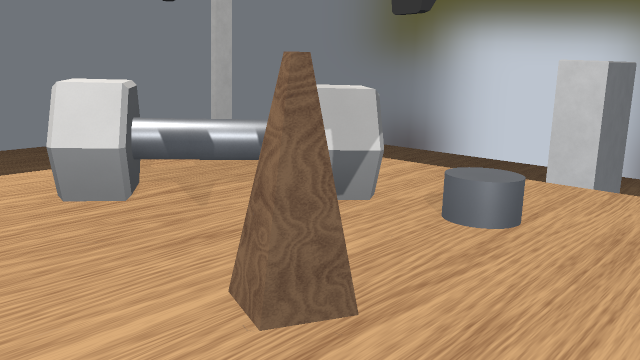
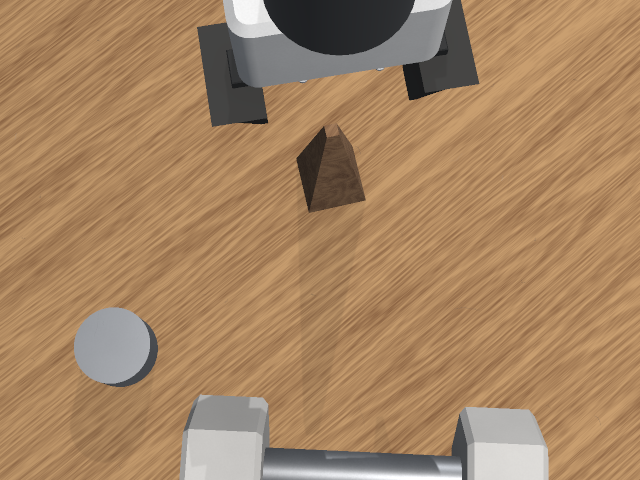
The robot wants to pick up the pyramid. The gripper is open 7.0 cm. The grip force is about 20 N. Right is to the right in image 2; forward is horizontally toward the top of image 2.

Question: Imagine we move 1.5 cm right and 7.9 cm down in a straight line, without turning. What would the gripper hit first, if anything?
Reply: The pyramid
